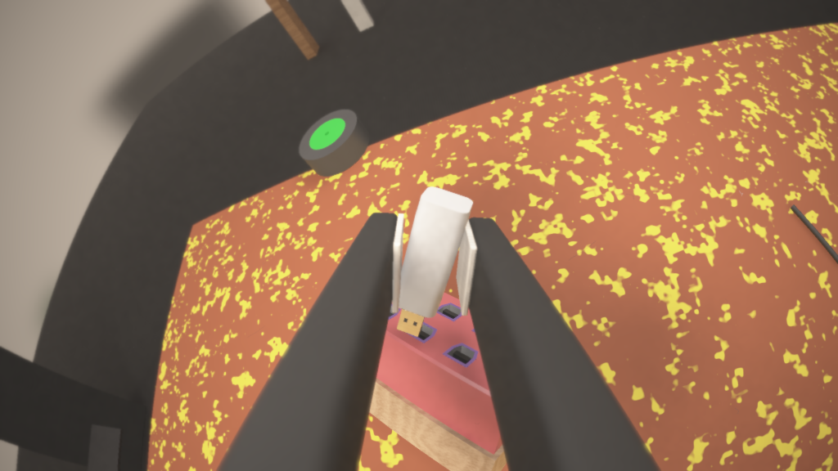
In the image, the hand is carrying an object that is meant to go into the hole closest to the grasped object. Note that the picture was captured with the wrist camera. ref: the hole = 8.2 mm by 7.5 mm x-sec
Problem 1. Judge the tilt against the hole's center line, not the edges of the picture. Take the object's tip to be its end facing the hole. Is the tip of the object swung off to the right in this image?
No.
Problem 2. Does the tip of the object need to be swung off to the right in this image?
Yes.
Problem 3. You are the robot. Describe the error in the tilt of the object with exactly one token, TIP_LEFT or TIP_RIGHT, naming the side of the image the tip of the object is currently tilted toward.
TIP_LEFT
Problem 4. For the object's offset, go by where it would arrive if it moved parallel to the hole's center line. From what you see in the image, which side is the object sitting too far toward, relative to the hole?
The left
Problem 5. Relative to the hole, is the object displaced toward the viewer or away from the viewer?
Toward the viewer
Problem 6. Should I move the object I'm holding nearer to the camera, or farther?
I should move it farther.
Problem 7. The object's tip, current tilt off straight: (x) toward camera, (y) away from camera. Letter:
y
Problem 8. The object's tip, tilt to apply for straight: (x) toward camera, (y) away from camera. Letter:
x
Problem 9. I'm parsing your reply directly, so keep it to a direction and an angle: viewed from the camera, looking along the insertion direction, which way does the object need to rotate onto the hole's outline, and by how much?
clockwise 26°
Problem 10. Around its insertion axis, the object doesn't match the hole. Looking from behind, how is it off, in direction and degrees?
Counter-clockwise by 26°
